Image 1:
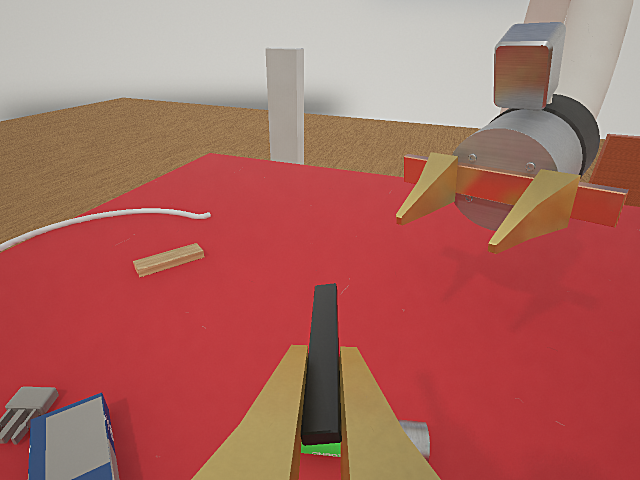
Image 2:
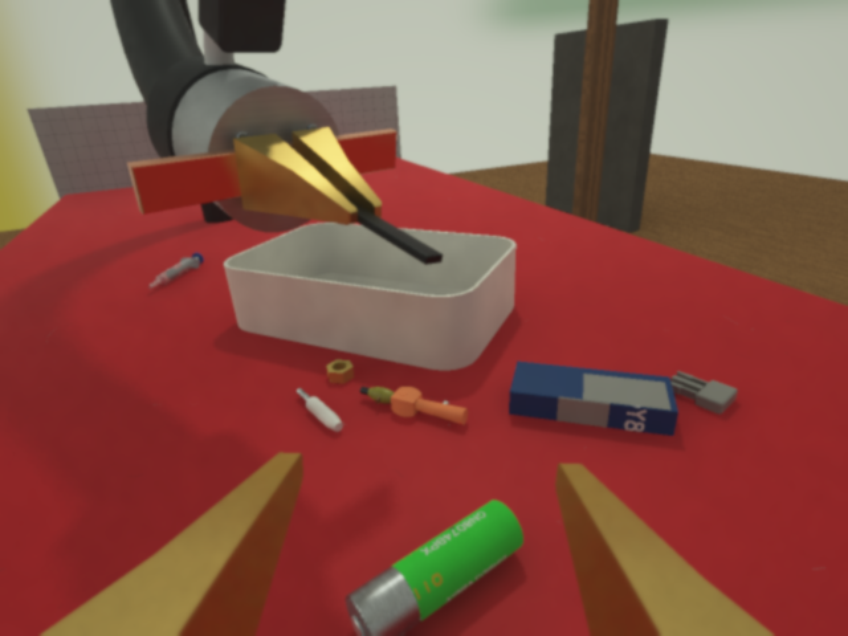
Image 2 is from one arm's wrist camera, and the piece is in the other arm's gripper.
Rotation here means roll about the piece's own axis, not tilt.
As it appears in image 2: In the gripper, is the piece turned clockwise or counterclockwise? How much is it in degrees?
Clockwise, 10 degrees
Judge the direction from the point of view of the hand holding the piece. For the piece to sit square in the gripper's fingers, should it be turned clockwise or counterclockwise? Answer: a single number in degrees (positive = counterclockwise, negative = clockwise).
-10
